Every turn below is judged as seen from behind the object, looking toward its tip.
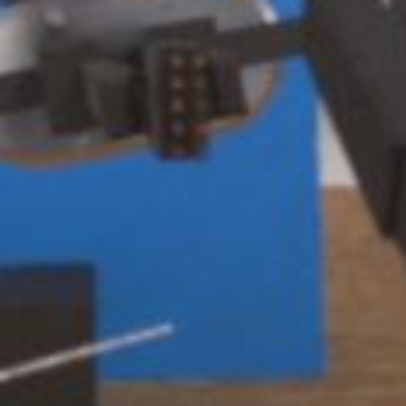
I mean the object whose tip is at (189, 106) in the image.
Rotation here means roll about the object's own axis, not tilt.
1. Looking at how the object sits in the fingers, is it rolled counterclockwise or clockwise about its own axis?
counterclockwise
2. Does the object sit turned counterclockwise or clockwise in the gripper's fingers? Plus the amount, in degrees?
counterclockwise, 9.4°
